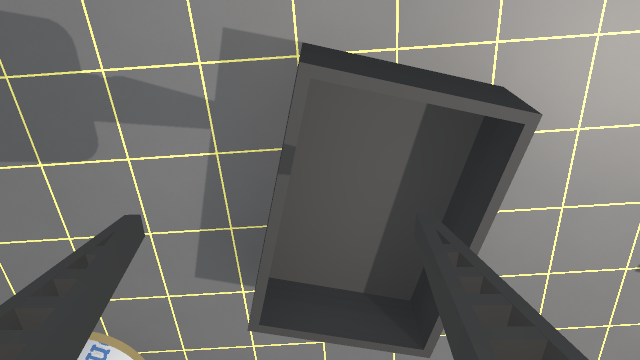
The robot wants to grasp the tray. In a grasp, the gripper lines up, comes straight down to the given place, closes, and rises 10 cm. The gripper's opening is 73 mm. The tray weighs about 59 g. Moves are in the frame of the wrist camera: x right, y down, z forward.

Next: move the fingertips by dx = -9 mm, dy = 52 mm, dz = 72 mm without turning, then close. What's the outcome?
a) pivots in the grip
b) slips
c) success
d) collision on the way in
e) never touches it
d

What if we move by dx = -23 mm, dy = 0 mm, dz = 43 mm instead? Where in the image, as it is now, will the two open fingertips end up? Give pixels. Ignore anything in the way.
(127, 213) and (327, 212)

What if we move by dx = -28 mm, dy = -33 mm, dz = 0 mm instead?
(38, 100) and (311, 99)
